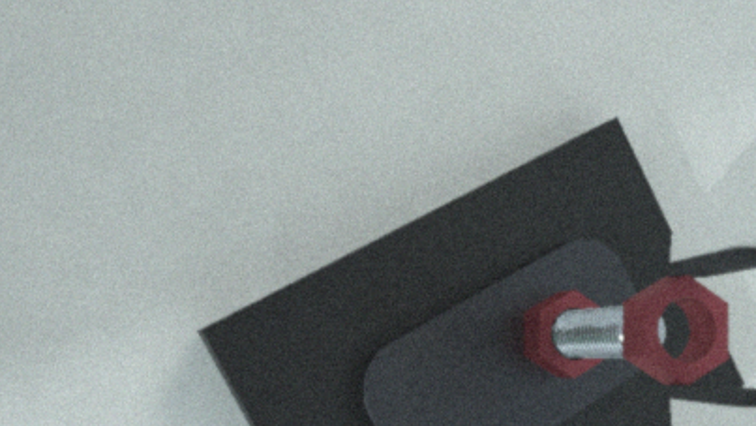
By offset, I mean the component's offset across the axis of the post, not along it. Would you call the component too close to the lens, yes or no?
Yes
